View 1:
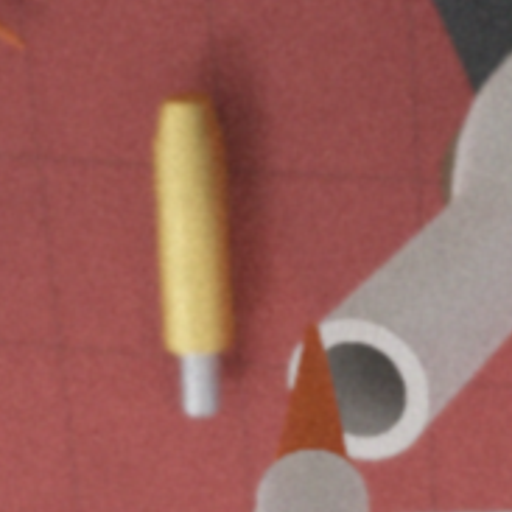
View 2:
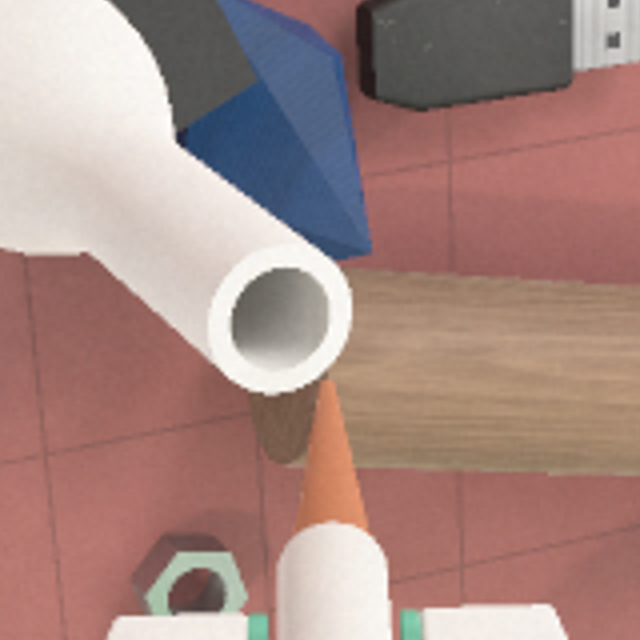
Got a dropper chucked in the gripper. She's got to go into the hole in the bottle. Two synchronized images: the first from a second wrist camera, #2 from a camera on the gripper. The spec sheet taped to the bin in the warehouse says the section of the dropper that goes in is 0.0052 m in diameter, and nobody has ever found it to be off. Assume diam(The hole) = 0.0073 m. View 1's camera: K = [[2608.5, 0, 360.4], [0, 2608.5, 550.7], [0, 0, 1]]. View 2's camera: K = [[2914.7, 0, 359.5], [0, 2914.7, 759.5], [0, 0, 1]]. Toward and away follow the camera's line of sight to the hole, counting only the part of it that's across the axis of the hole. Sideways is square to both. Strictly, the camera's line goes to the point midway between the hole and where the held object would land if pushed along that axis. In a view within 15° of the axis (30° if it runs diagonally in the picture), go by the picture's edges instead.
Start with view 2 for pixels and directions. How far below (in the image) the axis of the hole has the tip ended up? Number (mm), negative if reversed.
4.6
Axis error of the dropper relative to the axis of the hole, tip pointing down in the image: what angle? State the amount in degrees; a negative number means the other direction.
-1
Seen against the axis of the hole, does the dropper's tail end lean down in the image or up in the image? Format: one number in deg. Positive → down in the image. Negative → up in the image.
1
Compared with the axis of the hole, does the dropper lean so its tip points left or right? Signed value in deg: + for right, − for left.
22
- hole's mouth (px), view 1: (358,389)
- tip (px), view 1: (313,330)
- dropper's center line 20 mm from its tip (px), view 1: (312,441)
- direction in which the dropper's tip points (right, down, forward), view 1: [-0.02, -0.42, 0.91]
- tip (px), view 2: (327,386)
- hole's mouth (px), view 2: (280,319)
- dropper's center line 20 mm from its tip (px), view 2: (330,508)
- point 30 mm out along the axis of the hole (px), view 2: (471,476)
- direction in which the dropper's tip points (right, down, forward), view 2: [-0.02, -0.49, 0.87]
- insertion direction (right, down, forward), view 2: [-0.39, -0.43, 0.81]
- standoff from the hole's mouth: 1.5 mm
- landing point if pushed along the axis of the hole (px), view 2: (318,379)
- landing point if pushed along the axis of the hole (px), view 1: (321,322)
